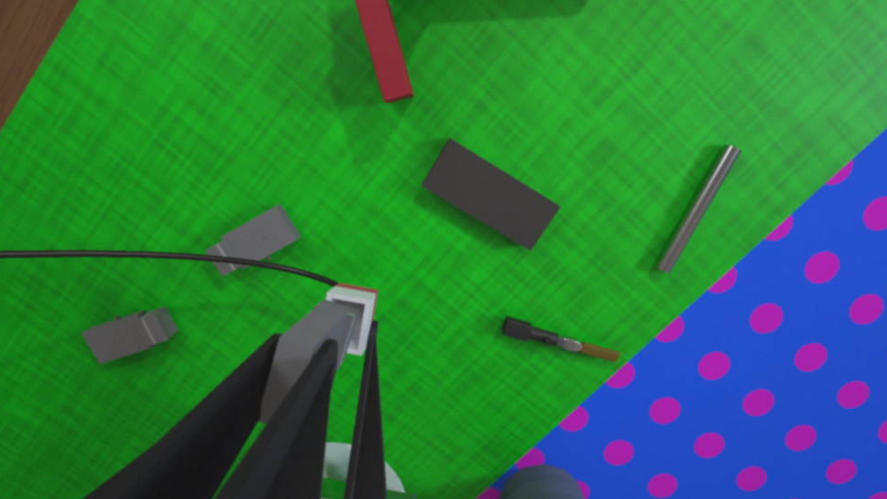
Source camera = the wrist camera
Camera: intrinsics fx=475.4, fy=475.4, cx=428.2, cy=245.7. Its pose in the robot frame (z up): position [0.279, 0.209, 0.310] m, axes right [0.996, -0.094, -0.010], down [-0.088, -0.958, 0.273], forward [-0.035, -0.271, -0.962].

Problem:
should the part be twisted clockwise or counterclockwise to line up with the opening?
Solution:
counterclockwise
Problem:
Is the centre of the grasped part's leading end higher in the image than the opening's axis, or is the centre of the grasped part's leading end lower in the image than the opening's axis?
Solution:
higher
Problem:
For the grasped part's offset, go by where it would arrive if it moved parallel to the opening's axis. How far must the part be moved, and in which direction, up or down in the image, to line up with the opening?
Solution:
2.9 mm down
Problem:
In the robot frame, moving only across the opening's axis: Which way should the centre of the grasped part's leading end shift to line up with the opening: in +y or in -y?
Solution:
-y
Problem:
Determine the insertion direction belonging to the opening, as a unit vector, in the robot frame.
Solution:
[0.00, -0.18, -0.98]
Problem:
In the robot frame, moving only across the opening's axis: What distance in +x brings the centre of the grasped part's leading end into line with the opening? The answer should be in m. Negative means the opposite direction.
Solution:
-0.0002
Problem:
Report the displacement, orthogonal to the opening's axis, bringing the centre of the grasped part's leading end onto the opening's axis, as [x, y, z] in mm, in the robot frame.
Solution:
[-0.2, -2.9, 0.5]
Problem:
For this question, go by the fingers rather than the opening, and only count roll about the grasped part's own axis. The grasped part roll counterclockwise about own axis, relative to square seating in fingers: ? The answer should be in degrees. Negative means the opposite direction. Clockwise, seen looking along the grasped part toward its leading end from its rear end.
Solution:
-11
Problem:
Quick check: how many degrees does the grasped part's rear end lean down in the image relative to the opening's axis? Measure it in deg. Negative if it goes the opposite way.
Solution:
1
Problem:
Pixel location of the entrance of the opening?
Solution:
[344, 324]
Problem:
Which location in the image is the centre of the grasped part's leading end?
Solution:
[335, 327]
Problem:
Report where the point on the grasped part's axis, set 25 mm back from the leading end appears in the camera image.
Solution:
[317, 348]
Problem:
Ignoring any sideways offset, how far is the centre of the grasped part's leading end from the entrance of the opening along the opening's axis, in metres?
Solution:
0.0169 m
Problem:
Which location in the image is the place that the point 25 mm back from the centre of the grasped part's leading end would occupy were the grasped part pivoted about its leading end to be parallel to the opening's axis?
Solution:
[318, 347]
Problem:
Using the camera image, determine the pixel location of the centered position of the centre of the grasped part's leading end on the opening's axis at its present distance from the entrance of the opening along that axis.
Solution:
[335, 335]
